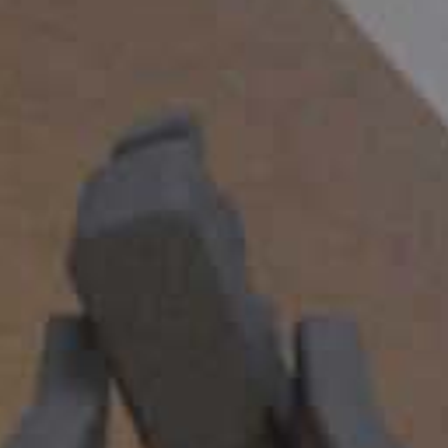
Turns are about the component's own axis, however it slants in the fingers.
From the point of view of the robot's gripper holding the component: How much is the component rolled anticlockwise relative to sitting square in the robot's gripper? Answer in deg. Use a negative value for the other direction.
22
